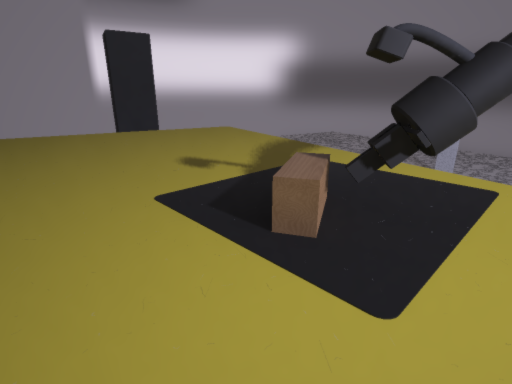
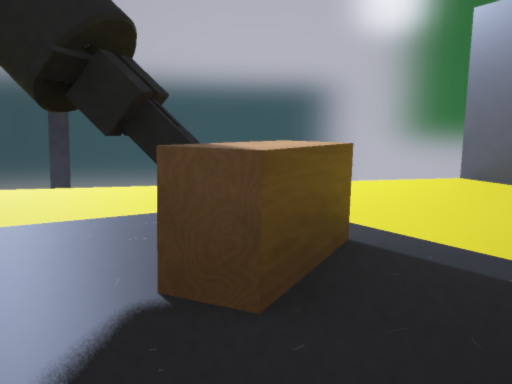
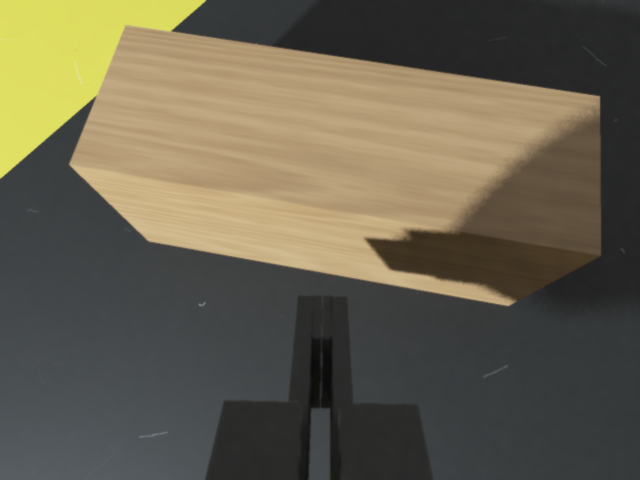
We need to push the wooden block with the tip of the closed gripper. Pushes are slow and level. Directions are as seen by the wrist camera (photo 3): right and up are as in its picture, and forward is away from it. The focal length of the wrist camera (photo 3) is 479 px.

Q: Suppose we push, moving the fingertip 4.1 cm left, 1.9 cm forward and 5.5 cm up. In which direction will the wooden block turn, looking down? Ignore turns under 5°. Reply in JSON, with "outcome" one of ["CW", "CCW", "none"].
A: {"outcome": "CW"}
